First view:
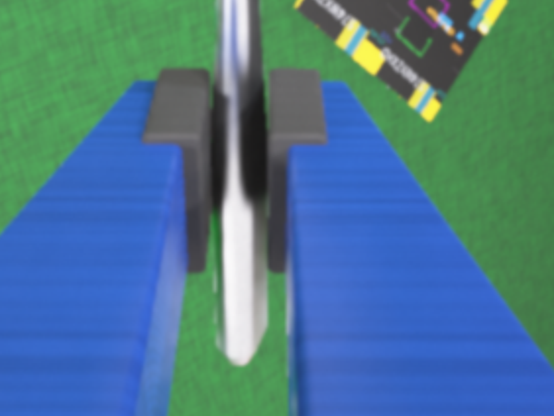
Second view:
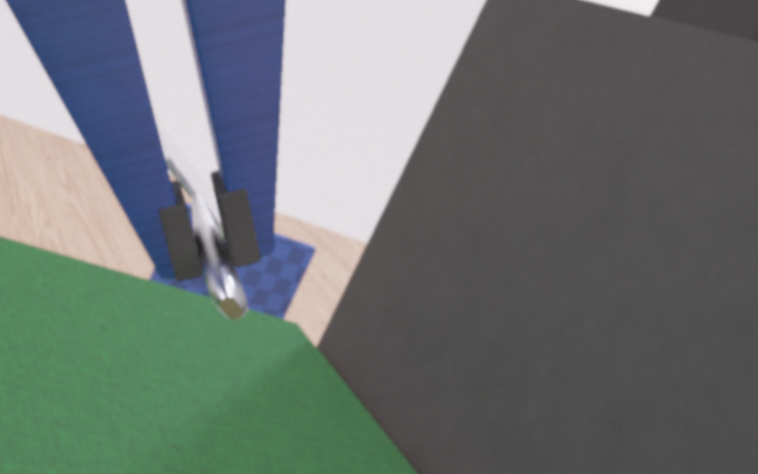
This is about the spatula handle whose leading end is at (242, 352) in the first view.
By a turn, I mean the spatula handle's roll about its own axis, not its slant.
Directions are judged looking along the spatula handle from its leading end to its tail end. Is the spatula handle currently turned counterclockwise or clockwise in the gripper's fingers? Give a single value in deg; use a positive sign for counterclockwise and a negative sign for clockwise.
24
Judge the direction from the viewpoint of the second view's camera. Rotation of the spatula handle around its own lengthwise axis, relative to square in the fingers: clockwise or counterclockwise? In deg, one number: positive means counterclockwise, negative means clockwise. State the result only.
24
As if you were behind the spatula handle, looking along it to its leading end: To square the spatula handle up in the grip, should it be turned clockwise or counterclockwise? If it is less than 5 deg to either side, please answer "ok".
Counterclockwise
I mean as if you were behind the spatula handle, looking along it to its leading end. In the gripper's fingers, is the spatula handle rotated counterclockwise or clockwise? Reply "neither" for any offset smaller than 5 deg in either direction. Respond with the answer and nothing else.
Clockwise
